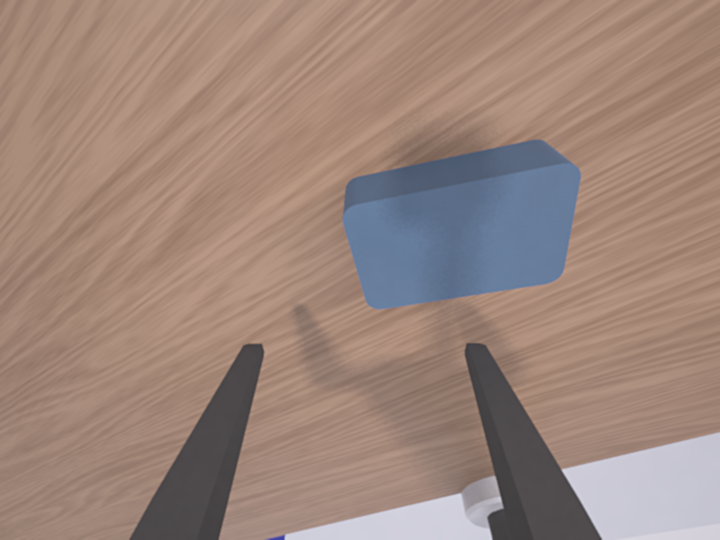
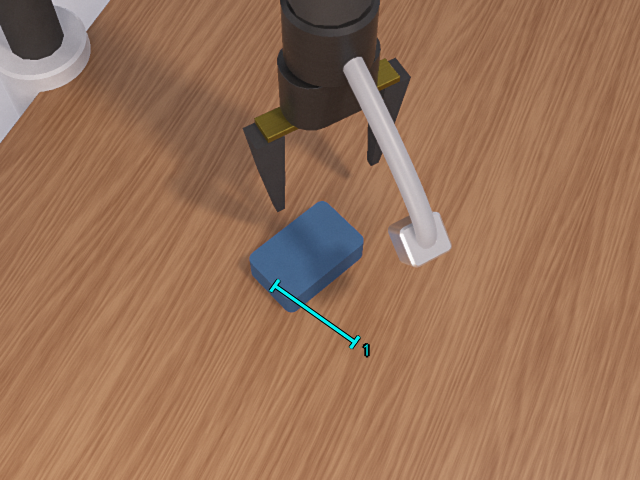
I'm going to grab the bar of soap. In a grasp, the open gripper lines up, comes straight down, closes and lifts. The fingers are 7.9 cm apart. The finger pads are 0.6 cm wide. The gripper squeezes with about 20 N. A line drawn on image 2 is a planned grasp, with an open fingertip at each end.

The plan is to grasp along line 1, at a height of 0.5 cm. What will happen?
A finger hits the bar of soap on the way in.
